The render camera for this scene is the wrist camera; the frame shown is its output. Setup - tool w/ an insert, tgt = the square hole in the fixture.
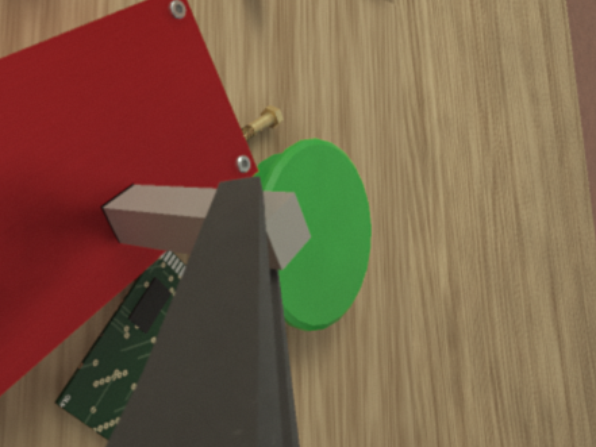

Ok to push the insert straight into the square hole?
Yes. It's lined up and straight, so guide it straight in.
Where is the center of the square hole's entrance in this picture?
[126, 212]
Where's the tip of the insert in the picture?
[127, 213]
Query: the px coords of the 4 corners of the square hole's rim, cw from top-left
[99, 206], [133, 182], [150, 218], [119, 244]
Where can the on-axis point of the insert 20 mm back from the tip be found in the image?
[181, 219]
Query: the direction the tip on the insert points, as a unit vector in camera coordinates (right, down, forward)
[-0.75, 0.07, 0.66]
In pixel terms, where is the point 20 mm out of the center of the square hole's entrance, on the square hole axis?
[178, 215]
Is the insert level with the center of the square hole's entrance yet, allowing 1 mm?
yes
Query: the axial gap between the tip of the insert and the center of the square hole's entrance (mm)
0.4
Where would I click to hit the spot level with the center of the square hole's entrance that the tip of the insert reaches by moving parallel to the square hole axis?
[126, 213]
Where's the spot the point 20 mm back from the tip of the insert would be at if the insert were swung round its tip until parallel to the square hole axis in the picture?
[180, 215]
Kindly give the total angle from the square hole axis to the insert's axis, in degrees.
2
